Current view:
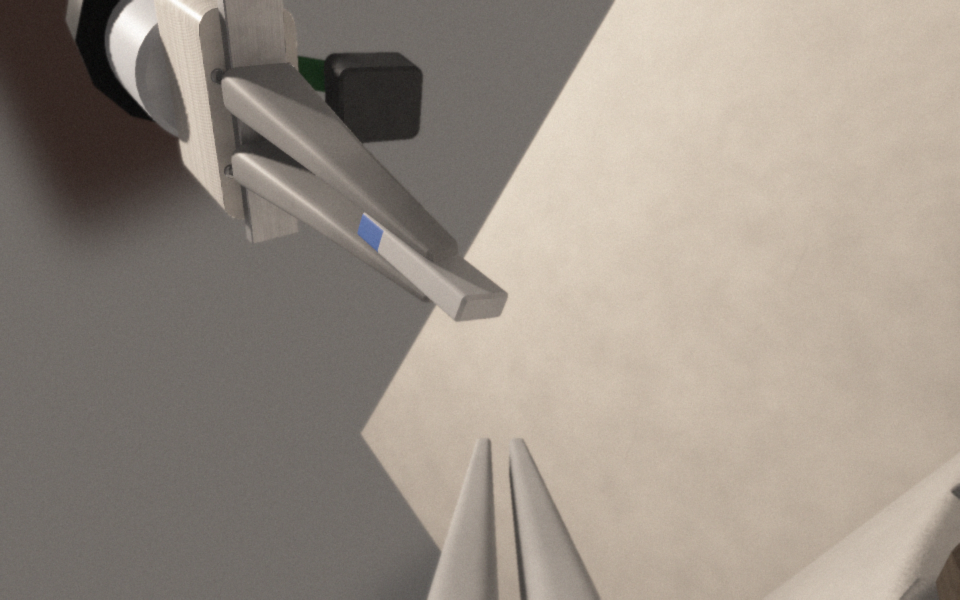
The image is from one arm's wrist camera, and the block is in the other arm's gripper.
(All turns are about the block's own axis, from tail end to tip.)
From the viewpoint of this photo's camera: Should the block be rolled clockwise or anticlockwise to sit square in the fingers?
anticlockwise
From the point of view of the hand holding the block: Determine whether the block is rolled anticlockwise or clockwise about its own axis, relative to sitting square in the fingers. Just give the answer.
anticlockwise
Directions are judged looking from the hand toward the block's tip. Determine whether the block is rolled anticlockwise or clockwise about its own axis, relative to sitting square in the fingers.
anticlockwise
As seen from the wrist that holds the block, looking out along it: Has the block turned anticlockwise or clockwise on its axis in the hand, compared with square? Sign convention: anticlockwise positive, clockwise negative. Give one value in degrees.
17
